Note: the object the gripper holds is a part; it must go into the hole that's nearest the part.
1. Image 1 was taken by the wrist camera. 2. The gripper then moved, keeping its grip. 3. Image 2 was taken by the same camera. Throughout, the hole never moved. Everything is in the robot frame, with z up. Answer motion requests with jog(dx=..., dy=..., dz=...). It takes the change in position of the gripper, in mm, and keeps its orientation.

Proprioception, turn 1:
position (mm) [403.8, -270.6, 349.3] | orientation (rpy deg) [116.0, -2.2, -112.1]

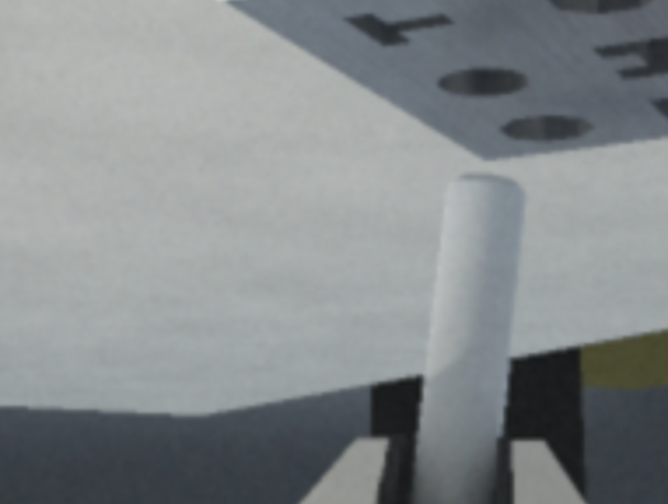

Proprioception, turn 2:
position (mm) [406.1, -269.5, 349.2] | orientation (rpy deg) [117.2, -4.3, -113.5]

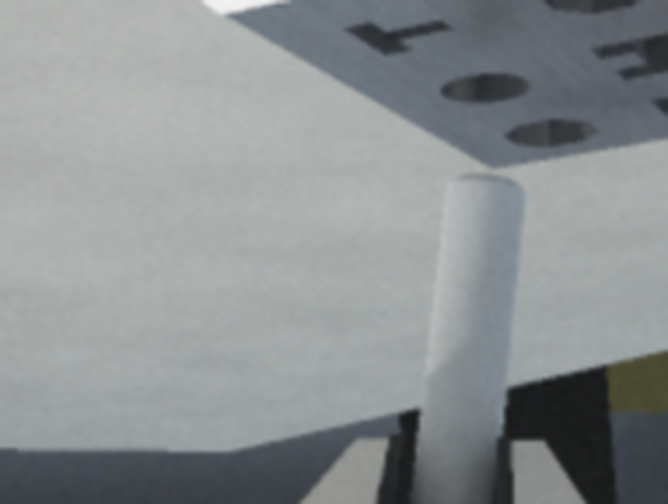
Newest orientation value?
[117.2, -4.3, -113.5]
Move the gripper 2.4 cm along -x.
jog(dx=-24.0, dy=0.0, dz=0.0)
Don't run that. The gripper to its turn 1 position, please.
jog(dx=-2.3, dy=-1.1, dz=0.1)
